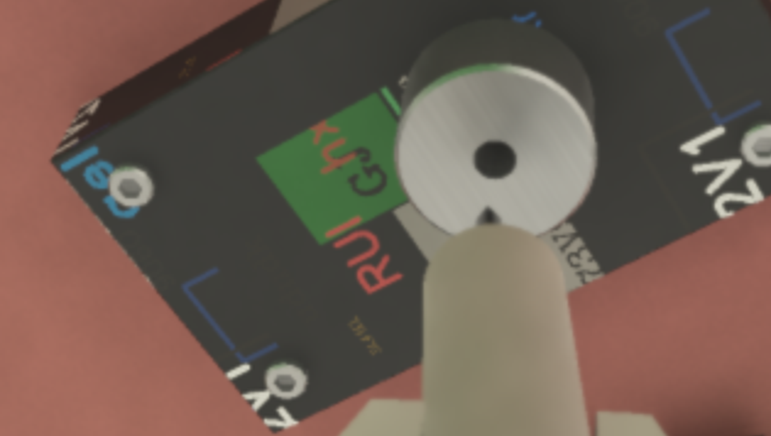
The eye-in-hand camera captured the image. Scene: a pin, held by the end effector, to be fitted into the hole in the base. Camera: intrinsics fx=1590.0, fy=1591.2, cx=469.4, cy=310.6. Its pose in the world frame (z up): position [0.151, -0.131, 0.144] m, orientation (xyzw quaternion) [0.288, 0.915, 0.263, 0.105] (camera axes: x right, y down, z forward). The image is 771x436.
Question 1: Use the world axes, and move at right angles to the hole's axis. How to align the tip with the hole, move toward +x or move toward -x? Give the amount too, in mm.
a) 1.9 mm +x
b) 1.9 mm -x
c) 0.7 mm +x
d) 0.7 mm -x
b
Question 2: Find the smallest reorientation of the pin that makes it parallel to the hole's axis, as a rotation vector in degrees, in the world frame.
[-2, 6, 0]
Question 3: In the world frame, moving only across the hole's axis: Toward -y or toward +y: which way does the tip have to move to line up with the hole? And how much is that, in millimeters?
-y, 1.9 mm
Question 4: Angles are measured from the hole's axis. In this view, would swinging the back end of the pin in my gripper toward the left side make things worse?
No
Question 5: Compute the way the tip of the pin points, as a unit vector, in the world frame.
[0.10, 0.04, -0.99]
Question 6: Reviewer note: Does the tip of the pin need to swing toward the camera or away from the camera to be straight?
The tip needs to swing 5° toward the camera.
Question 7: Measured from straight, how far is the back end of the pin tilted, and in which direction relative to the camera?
5°, toward the camera
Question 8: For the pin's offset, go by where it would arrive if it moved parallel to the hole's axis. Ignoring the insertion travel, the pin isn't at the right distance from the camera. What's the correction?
Bring it closer to the camera.
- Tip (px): (487, 207)
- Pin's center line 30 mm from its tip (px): (501, 392)
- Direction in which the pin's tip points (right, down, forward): [-0.02, -0.46, 0.89]
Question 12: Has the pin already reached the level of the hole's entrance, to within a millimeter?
No
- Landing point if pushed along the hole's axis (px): (489, 187)
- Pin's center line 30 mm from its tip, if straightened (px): (473, 426)
